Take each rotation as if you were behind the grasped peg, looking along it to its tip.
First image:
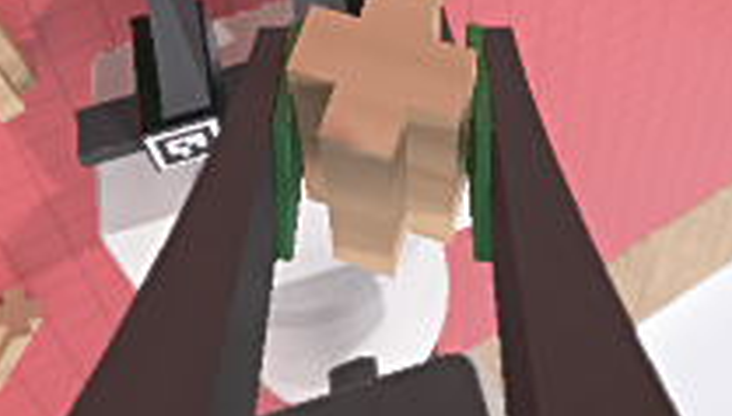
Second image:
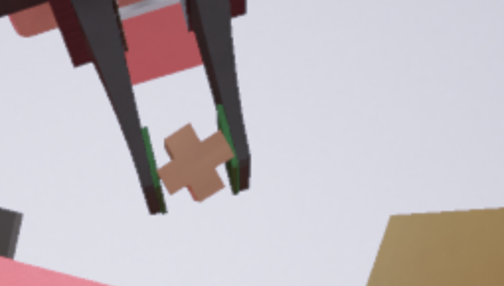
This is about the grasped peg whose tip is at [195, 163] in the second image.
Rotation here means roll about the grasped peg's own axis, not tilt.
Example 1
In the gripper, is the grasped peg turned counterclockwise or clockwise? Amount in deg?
Clockwise, 17°
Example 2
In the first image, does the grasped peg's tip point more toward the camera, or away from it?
Away
